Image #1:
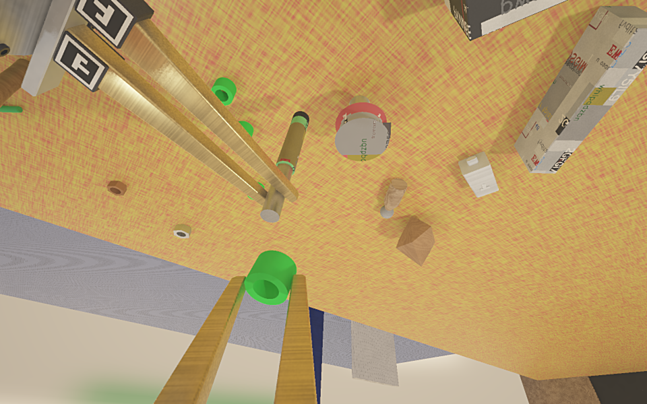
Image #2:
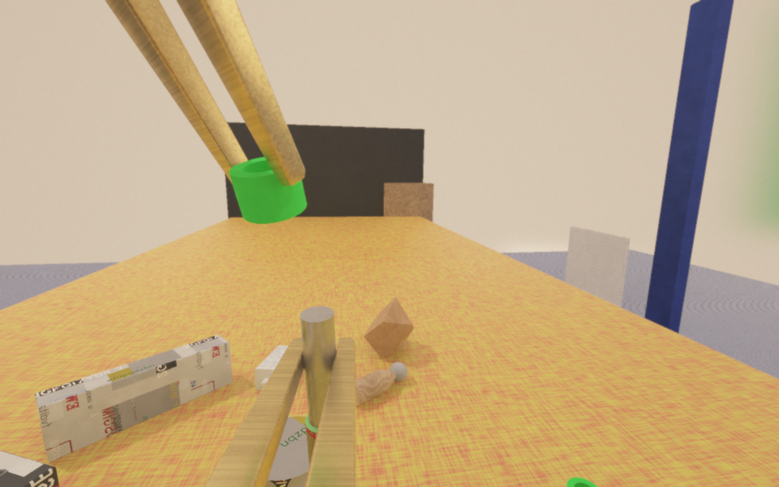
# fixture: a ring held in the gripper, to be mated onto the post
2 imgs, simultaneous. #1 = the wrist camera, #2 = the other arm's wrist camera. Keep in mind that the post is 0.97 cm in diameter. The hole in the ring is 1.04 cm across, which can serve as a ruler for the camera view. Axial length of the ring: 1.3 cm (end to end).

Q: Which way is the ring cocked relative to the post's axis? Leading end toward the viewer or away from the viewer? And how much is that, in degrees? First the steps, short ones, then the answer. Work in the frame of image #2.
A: If it were straight, the ring would be seen about 79° from end-on
It's seen about 68° from end-on
Its tail end leans 79 - 68 = 11° toward the viewer, so its leading end points away from the viewer
So: 11 degrees away

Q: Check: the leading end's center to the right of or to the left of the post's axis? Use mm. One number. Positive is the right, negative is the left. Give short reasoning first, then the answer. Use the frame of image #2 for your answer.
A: Leading end at (275,210), post at (317,313)
Gap along the axis ≈ 29.7 mm
Pushed straight on, it lands at (285,307)
Its miss has a component of 31.5 px to the left
Scale that way ≈ 3.51 px/mm
Offset = 31.5 / 3.51 = 9.0 mm
So: -9.0

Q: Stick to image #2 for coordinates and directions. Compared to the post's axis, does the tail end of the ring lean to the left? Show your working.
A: Leading end at (275,210)
10 mm back along its center line: (266,175)
If it were straight, that would be at (272,173)
The difference has a component of 5.3 px to the left
At about 3.96 px/mm, that's 5.3 / 3.96 = 1.3 mm
Its tail end leans asin(1.3 / 10) = 7° that way, so its leading end points to the right
So: Yes

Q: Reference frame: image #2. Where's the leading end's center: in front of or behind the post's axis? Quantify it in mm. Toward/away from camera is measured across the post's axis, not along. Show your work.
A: Image #2: leading end at (275,210), post at (317,313)
Image #1: leading end at (277,265), post at (269,216)
Let g be the gap along the axis, d the offset away from image #2's camera, and s the offset to the right in image #2
s ≈ -9.0 mm
In image #2 it looks 29.4 mm out along the axis: 0.88 g + 0.47 d + 0.02 s = 29.4
In image #1 it looks 9.0 mm across the axis (right is positive): 0.97 d - 0.24 s = 9.0
Solving: g = 29.8 mm, d = 7.1 mm
So: 7.1 mm behind
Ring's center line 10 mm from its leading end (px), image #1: (268,284)
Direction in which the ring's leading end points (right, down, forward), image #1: [0.19, -0.51, 0.83]
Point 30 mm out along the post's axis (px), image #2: (310,212)
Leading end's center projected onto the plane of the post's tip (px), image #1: (290,212)

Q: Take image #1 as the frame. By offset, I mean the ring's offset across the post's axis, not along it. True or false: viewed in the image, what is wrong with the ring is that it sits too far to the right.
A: True

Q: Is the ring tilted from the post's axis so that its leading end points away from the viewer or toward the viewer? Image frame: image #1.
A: Away

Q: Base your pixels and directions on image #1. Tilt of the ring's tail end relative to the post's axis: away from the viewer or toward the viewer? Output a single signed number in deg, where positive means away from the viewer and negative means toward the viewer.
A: -11
